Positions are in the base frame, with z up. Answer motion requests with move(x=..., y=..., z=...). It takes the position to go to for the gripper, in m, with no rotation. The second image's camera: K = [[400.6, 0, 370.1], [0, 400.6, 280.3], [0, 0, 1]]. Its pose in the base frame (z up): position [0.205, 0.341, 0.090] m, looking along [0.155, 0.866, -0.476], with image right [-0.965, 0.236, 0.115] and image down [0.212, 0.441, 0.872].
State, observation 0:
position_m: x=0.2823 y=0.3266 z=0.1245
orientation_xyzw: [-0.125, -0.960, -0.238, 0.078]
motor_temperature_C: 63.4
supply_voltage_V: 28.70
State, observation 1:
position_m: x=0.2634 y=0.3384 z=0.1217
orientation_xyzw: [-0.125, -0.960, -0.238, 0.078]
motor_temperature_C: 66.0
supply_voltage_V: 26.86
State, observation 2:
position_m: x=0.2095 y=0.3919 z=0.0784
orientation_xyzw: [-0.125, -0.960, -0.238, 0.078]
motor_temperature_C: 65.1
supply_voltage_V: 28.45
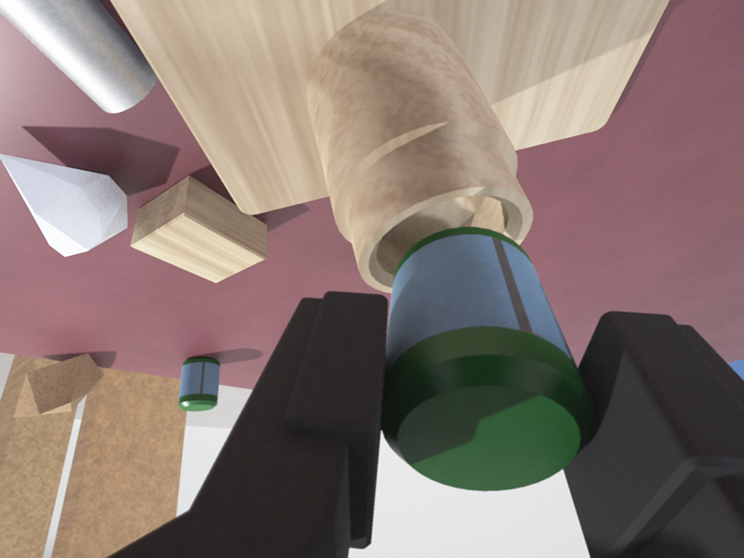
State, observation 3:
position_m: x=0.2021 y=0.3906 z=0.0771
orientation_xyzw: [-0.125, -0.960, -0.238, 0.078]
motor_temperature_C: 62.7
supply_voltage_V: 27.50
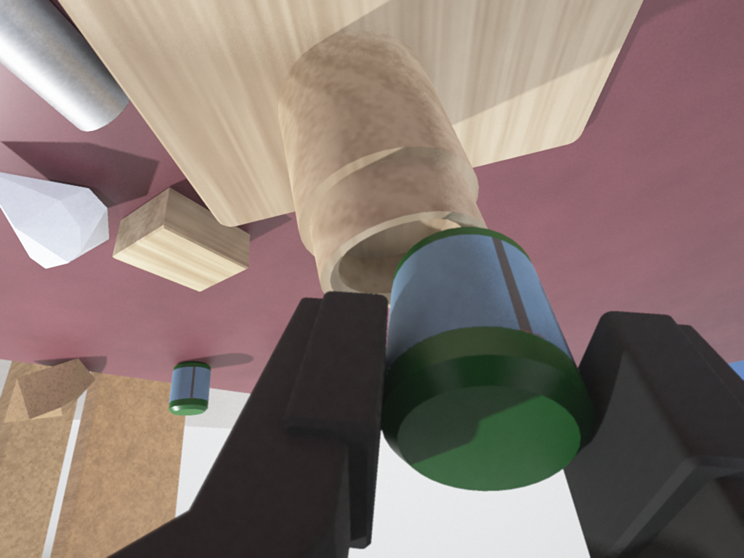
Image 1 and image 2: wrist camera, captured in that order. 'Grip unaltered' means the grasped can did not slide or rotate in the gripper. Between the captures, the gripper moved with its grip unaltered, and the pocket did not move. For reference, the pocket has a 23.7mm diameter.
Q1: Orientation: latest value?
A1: [-0.125, -0.960, -0.238, 0.078]
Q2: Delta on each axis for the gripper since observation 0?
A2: x=-0.0802 y=0.0640 z=-0.0474
